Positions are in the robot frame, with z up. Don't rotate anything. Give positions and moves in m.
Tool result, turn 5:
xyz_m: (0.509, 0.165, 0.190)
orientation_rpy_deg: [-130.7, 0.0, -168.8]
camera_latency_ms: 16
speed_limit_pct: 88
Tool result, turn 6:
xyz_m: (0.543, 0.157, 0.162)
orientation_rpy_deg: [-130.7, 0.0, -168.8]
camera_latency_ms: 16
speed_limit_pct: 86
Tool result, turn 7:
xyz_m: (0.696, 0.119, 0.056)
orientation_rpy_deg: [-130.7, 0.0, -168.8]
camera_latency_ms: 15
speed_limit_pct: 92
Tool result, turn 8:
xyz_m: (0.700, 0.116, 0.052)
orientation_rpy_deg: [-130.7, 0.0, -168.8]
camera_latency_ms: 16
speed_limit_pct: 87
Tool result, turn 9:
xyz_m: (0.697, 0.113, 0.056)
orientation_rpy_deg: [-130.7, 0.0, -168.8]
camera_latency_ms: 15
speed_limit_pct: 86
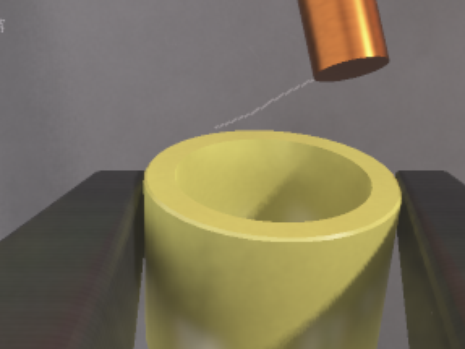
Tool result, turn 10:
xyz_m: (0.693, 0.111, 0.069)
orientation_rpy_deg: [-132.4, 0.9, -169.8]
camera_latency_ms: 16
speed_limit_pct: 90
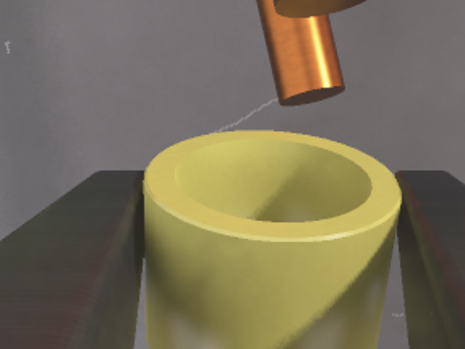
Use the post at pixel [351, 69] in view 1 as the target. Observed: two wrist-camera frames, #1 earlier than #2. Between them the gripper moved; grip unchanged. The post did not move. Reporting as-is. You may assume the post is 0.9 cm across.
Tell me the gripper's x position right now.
0.693 m
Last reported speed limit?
90%
